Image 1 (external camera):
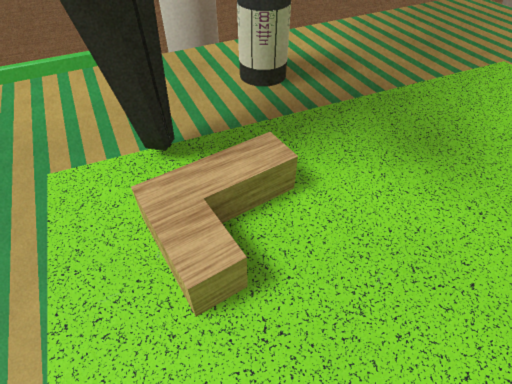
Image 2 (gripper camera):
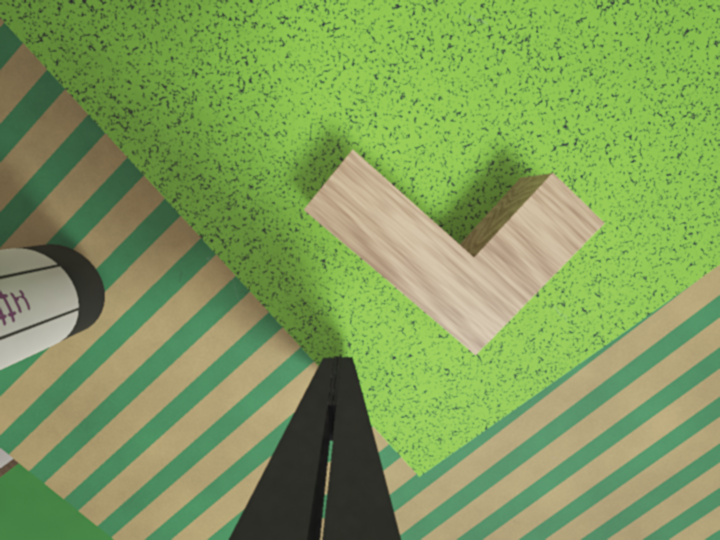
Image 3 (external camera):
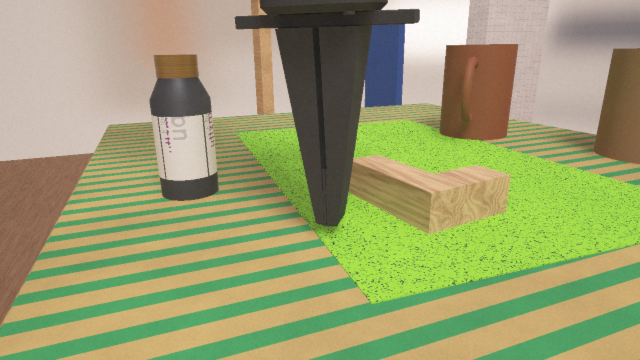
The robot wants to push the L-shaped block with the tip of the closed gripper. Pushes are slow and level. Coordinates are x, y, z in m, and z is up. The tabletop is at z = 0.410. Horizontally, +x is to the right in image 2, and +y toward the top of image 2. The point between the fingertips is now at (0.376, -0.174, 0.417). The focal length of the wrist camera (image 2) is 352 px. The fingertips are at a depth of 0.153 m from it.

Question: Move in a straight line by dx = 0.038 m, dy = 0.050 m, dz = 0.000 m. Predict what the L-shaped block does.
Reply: It slides along with almost no turn.
